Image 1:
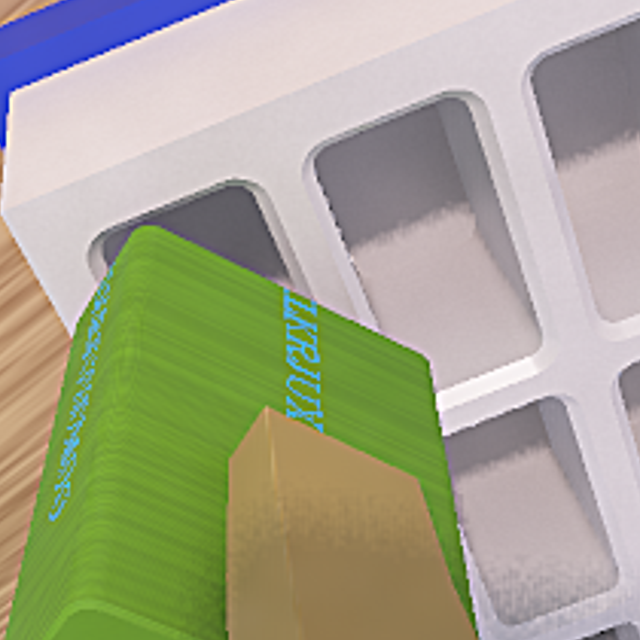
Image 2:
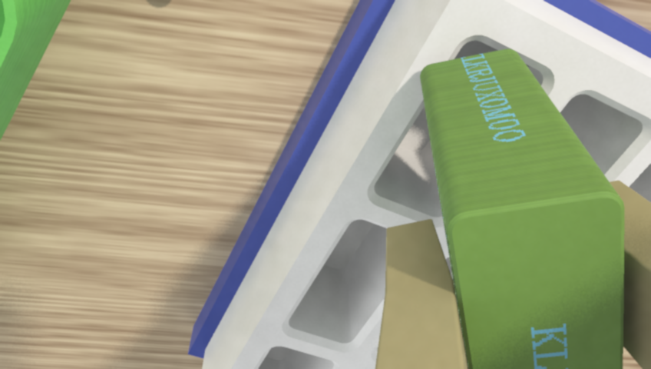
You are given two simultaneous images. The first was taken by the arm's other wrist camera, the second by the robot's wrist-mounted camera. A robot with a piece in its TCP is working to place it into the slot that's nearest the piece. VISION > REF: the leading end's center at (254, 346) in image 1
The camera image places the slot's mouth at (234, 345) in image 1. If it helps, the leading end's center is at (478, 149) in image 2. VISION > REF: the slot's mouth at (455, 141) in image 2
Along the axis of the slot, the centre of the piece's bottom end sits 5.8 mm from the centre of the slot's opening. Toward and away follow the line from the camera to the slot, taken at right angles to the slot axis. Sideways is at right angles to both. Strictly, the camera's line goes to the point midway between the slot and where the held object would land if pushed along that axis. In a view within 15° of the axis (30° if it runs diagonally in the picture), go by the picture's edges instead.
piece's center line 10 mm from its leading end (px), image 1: (253, 391)
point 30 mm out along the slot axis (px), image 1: (263, 484)
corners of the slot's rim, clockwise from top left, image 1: (93, 247), (248, 184), (359, 432), (222, 486)
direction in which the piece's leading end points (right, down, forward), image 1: [0.01, -0.51, 0.86]
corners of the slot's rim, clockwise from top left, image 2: (471, 38), (551, 78), (443, 224), (370, 196)
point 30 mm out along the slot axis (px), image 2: (487, 213)
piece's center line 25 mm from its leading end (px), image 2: (496, 202)
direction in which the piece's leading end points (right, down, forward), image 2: [0.08, -0.48, 0.87]
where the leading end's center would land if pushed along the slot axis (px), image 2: (472, 137)
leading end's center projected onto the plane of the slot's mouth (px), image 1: (248, 323)

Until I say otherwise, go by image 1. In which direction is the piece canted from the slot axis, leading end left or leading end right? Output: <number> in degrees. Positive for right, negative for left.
9

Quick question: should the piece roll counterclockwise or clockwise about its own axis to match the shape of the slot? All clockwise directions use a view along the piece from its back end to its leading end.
clockwise

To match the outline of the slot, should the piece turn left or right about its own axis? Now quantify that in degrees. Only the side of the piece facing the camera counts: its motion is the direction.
39° right

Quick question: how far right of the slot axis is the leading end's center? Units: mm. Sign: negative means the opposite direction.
3

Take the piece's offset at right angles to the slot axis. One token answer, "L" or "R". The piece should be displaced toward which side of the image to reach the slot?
L

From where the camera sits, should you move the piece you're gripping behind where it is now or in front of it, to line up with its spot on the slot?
Behind
